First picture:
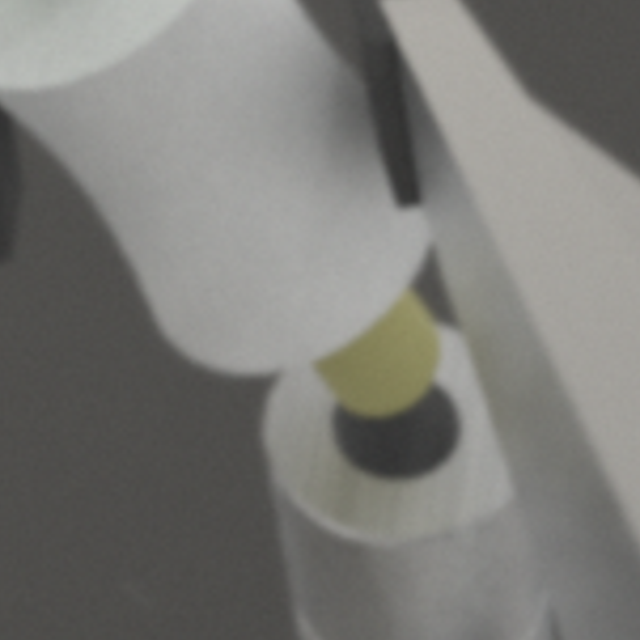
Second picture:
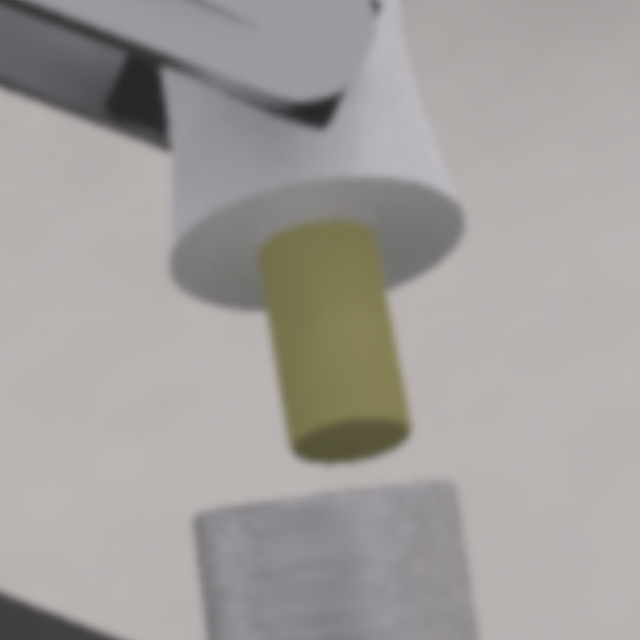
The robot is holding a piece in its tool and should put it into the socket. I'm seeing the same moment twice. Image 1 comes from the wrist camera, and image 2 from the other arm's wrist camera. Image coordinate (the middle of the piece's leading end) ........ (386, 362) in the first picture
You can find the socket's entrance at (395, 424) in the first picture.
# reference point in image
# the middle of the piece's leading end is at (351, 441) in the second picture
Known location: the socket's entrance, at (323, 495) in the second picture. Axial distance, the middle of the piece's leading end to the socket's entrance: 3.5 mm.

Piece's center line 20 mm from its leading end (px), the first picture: (262, 192)
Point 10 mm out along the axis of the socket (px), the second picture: (304, 357)
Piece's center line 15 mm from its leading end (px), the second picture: (318, 255)
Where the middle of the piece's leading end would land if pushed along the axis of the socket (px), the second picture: (358, 491)
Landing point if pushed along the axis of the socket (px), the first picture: (391, 394)

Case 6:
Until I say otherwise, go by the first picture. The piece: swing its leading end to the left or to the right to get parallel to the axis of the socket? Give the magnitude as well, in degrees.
Left, 20°

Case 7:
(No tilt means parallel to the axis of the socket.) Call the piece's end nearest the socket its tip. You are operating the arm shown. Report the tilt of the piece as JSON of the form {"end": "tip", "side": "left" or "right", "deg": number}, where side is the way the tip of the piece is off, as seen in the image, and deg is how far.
{"end": "tip", "side": "right", "deg": 20}

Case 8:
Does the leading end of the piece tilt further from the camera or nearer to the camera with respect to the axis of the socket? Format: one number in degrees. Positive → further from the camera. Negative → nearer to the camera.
0

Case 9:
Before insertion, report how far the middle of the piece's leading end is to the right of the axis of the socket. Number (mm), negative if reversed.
-0.1

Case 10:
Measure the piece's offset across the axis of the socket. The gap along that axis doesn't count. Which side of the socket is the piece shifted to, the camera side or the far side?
The far side, 2.6 mm.

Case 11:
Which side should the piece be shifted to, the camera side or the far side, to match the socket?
The camera side, 2.6 mm.

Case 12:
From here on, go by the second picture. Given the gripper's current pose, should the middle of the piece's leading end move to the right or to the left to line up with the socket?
Left

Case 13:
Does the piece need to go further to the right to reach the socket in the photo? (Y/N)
N
